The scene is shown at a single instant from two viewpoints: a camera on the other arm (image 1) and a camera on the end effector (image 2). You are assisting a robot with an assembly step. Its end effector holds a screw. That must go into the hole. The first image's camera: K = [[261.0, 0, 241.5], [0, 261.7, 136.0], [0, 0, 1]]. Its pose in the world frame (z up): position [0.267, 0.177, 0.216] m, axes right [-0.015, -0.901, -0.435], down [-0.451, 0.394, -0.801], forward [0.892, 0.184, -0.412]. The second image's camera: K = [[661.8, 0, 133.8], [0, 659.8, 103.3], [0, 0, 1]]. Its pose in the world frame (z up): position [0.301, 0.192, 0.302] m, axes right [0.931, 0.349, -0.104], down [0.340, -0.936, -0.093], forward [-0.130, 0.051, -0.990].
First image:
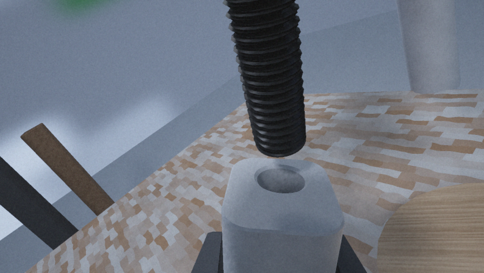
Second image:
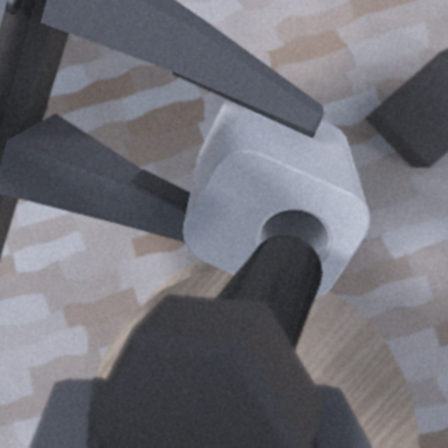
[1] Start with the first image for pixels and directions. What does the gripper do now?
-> Tilt the screw's tail end 9° to the right and 19° further from the camera, pivoting on its tip. Move the screw 0.7 mm to the right and 2.3 mm further from the camera. Then guide it straight in.
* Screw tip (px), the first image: (280, 140)
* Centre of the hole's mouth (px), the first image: (281, 177)
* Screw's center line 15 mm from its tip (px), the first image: (272, 83)
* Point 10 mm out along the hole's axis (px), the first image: (283, 141)
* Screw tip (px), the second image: (287, 266)
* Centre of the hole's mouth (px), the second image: (294, 240)
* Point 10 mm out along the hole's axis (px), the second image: (296, 272)
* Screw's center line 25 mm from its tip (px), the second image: (256, 320)
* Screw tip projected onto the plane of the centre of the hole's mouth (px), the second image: (285, 232)
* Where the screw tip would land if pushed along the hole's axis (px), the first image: (277, 182)
